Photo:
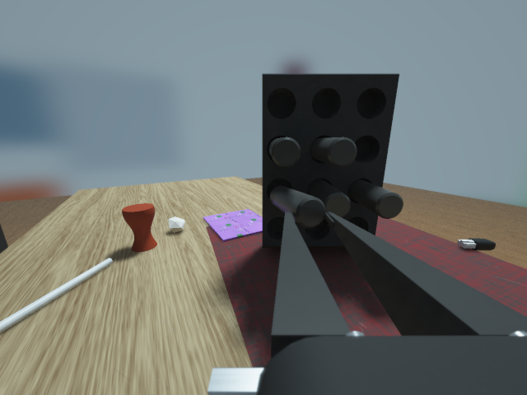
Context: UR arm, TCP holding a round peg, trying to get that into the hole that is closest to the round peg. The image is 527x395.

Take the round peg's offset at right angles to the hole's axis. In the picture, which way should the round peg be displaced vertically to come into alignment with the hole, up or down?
Up
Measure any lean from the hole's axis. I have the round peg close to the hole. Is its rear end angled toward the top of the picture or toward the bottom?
Top
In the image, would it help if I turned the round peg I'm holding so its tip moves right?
Yes
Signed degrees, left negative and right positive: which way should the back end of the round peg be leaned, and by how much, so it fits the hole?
-13°
